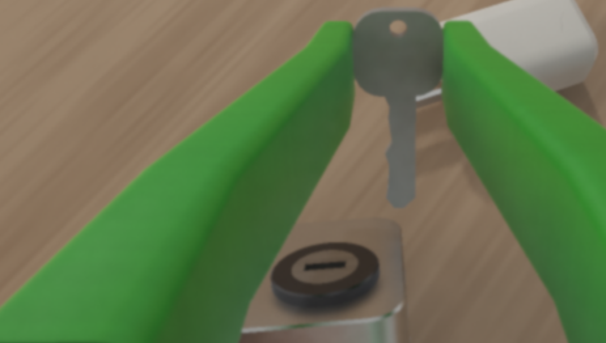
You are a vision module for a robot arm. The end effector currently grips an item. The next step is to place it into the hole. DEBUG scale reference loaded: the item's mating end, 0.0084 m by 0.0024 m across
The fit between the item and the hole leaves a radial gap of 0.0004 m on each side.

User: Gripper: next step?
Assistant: Tilt the item's back end 3 degrees to the left and 10 degrees away from the viewer, pivoting on its tip. Move the item 18 mm to the left and 23 mm toward the viewer. Then guide it straight in.

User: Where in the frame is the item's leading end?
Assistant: (398, 205)

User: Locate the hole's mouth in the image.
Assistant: (325, 266)

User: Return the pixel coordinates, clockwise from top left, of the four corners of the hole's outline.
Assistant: (305, 264), (346, 260), (345, 267), (303, 271)

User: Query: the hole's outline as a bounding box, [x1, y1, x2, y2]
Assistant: [303, 260, 346, 271]

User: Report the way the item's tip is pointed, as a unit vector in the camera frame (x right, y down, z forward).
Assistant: [0.00, 0.94, 0.35]

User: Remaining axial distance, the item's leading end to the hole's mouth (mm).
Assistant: 2 mm

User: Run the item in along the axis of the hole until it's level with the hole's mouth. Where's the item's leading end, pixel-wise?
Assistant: (399, 213)

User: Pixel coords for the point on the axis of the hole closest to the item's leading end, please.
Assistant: (324, 256)
